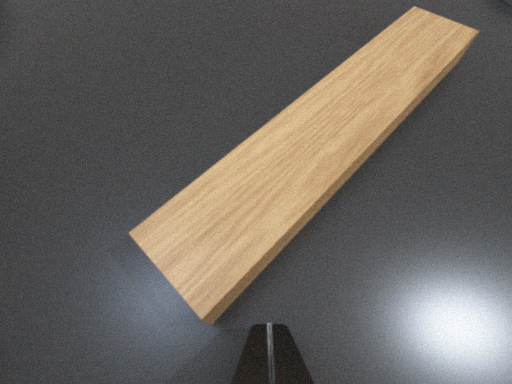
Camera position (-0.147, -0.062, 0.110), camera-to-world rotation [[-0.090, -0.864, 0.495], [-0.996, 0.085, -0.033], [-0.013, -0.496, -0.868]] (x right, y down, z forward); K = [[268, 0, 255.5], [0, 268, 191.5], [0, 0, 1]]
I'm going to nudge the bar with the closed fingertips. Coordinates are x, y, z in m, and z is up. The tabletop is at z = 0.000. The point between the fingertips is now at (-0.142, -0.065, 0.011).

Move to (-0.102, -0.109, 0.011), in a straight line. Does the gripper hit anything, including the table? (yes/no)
no

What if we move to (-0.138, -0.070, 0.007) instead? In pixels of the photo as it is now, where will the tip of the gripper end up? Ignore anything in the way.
(279, 314)

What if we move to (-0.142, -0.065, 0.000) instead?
(268, 331)

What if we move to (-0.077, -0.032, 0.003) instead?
(182, 181)
